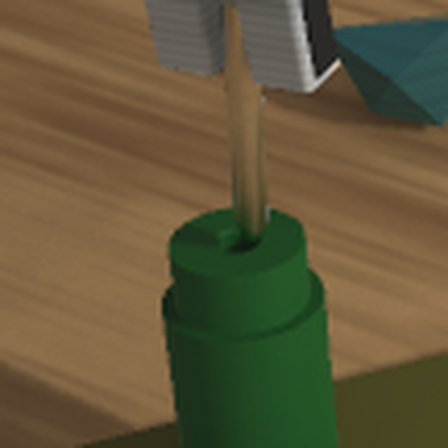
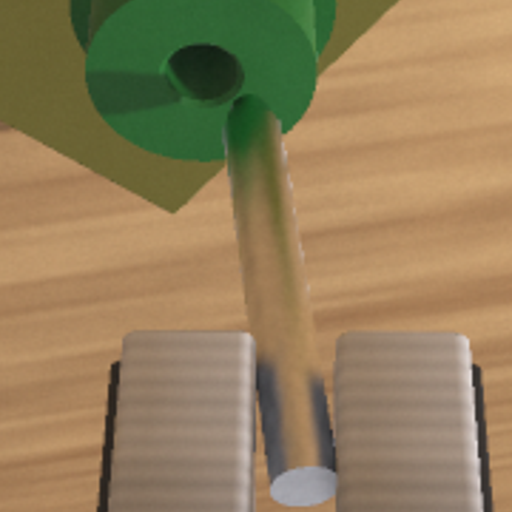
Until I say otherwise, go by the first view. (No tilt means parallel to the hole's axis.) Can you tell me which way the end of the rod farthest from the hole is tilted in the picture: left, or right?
Right
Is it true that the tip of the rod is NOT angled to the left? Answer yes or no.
no
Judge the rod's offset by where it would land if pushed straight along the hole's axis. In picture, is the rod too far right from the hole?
Yes
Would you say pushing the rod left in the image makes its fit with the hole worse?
No
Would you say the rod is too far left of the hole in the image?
No
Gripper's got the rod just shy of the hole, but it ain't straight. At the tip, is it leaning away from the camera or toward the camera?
Away
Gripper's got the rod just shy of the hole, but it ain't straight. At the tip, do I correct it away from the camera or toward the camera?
Toward
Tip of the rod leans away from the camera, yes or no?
Yes
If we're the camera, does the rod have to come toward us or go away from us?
away from us
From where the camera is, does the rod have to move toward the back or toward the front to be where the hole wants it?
back
